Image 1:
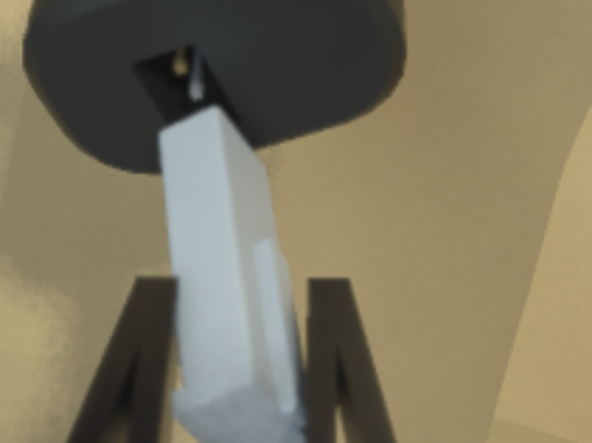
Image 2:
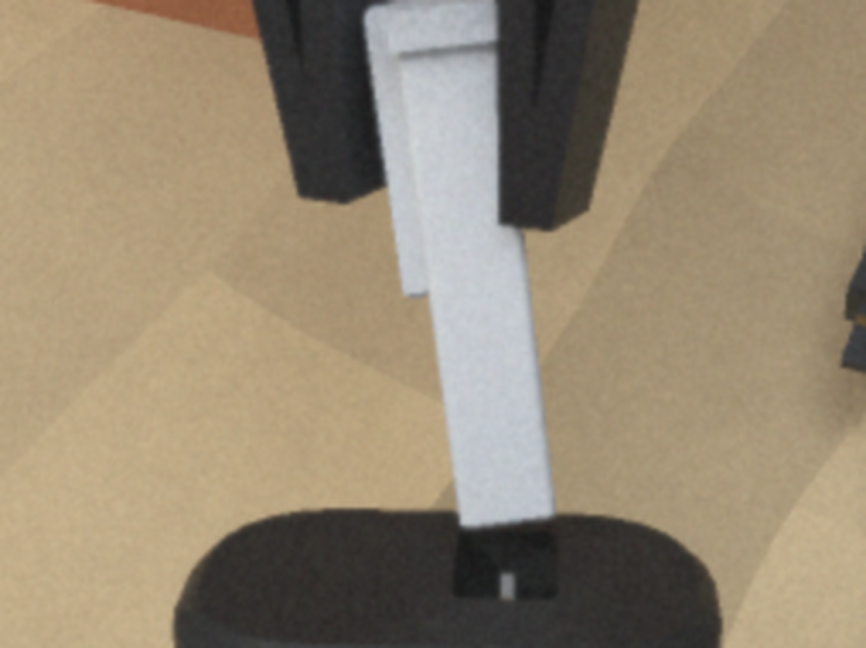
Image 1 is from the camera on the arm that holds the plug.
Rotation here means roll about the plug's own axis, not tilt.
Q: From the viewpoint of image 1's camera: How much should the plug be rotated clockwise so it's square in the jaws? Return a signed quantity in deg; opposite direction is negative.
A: 27
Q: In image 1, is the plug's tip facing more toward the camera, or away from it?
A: Away
